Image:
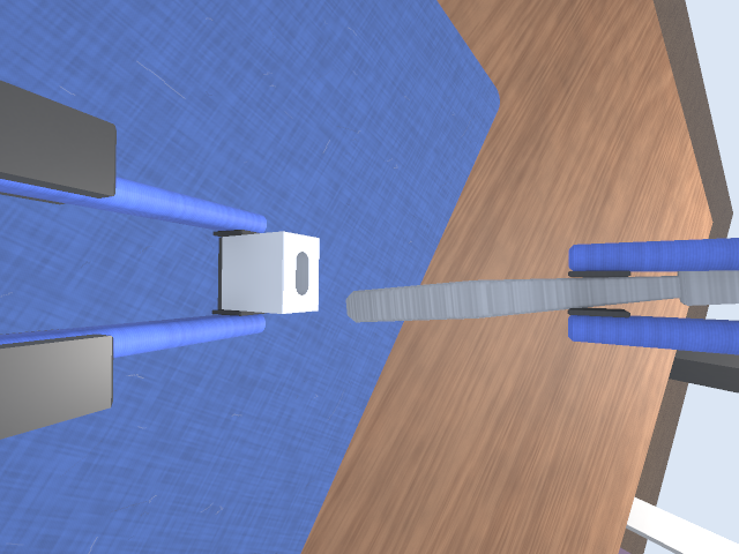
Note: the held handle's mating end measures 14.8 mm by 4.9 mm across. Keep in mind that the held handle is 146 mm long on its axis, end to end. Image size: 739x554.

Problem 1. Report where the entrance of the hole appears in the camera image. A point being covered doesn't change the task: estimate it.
[302, 273]

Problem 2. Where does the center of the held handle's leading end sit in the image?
[348, 307]

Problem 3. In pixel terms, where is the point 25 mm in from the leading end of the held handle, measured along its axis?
[395, 304]

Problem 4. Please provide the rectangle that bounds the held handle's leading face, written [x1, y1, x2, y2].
[345, 297, 350, 316]

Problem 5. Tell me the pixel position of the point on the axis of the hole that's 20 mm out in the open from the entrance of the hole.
[343, 273]

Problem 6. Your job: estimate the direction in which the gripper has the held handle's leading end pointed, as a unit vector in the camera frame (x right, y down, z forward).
[-0.85, 0.08, 0.52]

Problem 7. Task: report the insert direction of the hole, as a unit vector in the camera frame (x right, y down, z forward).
[-0.85, -0.01, 0.52]

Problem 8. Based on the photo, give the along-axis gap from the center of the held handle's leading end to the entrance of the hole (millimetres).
1

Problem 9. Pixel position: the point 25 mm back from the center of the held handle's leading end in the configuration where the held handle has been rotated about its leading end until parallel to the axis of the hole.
[395, 309]

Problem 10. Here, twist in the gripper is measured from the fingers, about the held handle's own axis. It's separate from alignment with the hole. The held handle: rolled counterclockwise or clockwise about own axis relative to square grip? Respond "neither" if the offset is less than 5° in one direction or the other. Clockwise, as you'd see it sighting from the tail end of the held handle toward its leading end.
neither

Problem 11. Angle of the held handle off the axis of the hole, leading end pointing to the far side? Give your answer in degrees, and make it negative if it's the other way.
-0.1

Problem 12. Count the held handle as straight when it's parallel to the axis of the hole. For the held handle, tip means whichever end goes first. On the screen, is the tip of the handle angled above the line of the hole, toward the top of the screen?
No

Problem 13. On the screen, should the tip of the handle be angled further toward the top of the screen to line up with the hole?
Yes

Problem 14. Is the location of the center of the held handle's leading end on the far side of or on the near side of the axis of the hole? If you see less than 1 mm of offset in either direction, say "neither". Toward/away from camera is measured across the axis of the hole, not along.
far side

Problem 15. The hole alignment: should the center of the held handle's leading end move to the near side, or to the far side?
near side

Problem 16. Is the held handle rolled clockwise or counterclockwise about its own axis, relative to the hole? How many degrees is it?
3.2° counterclockwise
